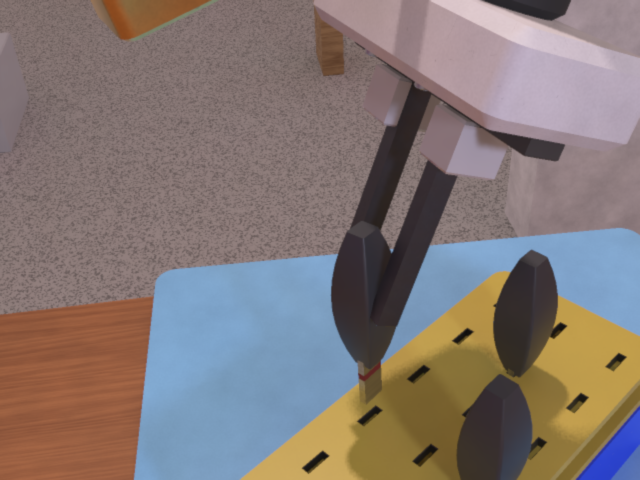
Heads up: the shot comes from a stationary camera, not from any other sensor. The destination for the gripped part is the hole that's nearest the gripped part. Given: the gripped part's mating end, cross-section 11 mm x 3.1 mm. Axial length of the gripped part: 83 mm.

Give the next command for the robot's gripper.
Tilt the gripped part's back end 3° closer to the camera, pivoting on its bottom. Turn it 4° clockwise, as seen from its back end. Shift the gripped part 0.6 mm left and 1.3 mm closer to the camera. Then push it straight in.
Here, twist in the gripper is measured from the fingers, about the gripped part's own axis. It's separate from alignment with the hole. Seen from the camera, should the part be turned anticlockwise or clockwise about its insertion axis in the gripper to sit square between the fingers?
Clockwise
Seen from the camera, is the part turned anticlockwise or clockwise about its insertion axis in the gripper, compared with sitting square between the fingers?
Anticlockwise
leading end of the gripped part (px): (371, 396)
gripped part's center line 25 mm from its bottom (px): (368, 350)
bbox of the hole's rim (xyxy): [357, 406, 381, 425]
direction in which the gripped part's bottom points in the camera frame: [0.07, 0.83, 0.56]
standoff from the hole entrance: 10.7 mm
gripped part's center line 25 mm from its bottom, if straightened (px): (370, 353)
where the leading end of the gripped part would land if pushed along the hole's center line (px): (371, 413)
